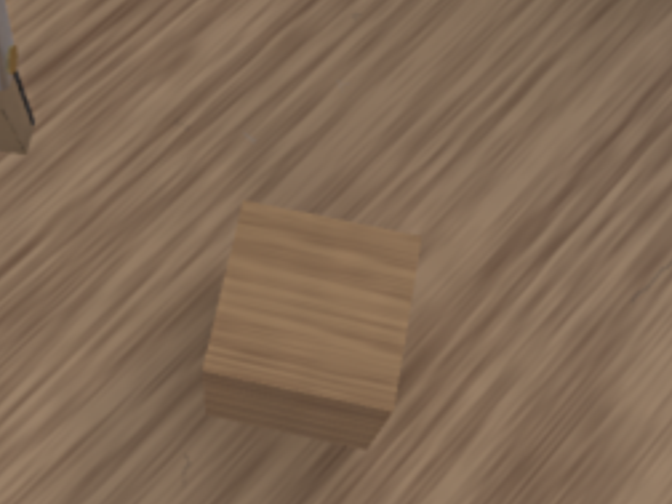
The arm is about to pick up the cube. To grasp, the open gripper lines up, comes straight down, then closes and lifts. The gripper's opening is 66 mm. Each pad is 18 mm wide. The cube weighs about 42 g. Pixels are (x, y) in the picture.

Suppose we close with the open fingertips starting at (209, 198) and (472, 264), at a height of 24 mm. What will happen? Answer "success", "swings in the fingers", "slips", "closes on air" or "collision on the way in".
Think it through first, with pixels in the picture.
Way in: clear.
The fingers overlap it by 17 mm from their tips.
Width at the pads: 40 mm
Once gripped, the pads press on it head-on.
Weight: about 42 g
Center of mass: (307, 330), 20 mm horizontally from the middle of where it's gripped
The pads can hold that.
Answer: success
